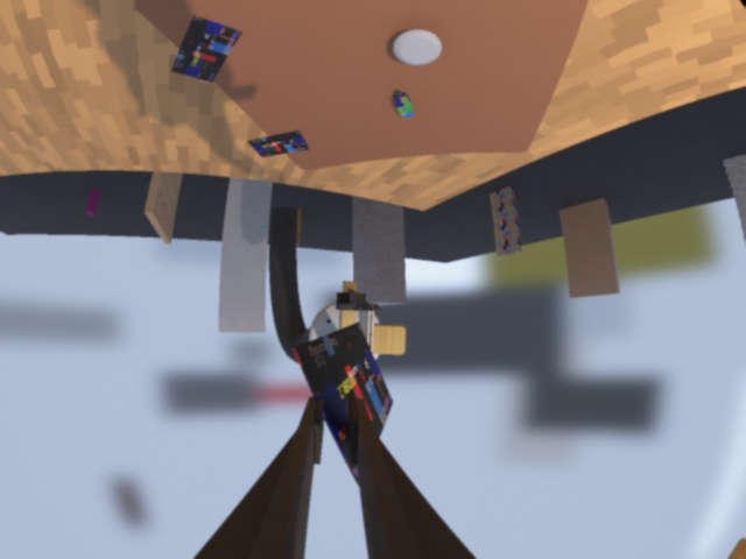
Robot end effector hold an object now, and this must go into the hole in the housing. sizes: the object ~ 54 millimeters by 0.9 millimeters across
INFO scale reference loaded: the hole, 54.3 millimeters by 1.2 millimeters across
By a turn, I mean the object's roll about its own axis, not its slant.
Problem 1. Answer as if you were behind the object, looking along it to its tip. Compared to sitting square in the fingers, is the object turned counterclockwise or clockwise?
Counterclockwise

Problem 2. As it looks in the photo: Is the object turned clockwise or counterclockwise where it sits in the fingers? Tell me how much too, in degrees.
Counterclockwise, 26 deg
